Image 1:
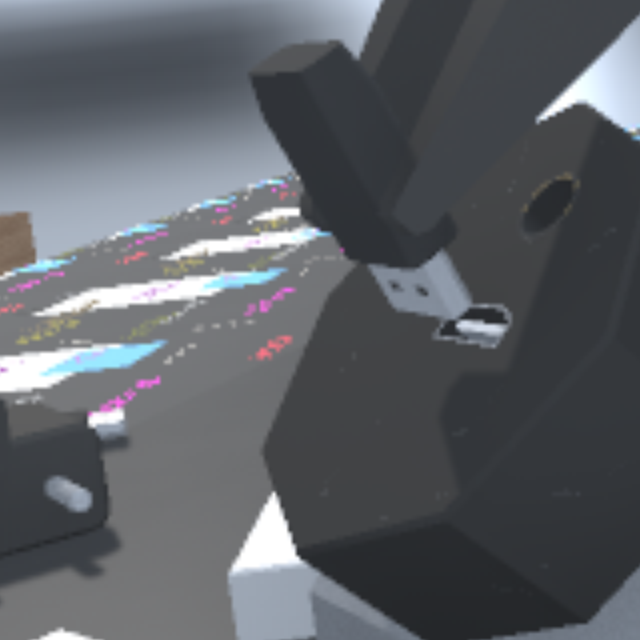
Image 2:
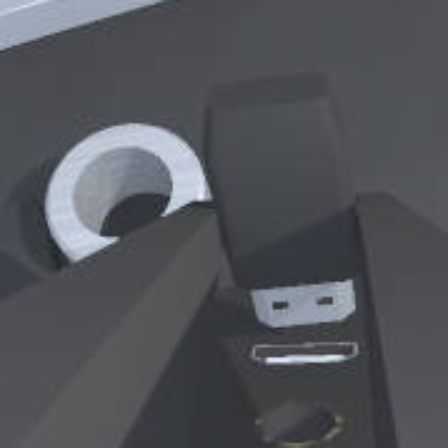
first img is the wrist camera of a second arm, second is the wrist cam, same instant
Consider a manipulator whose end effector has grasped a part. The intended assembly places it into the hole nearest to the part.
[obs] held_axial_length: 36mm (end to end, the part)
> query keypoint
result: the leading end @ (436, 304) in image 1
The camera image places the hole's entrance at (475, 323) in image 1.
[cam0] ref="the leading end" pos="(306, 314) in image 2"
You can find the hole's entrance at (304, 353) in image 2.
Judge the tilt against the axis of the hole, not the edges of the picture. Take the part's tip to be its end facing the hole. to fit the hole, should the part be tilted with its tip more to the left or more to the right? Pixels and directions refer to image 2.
left
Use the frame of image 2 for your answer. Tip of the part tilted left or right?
Right
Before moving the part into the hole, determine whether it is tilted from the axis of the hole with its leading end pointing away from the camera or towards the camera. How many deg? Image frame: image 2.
Away, 18°
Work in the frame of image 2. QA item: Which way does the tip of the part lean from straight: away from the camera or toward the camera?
The tip leans 18° away from the camera.
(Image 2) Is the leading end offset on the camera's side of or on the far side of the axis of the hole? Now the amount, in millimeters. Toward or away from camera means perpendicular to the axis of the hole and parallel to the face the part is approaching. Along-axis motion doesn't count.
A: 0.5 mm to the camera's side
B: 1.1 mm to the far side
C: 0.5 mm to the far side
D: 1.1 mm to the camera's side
B
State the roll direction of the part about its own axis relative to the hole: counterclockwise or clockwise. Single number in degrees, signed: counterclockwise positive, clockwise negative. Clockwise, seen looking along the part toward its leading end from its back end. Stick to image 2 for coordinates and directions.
1
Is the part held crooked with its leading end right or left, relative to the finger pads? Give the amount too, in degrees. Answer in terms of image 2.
Right, 4°
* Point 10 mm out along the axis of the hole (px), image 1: (420, 278)
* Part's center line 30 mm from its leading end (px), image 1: (320, 104)
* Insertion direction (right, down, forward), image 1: [0.66, 0.60, 0.46]
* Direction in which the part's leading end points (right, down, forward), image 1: [0.43, 0.82, 0.38]
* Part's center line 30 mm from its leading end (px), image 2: (274, 137)
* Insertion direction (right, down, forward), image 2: [0.04, 0.98, 0.19]
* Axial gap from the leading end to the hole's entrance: 5.8 mm
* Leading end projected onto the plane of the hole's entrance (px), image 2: (309, 349)
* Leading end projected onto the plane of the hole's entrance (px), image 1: (468, 330)
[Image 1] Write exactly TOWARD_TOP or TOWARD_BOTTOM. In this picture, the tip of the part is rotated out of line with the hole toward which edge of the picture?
TOWARD_BOTTOM
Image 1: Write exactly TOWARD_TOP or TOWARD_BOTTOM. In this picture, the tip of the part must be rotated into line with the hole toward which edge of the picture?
TOWARD_TOP
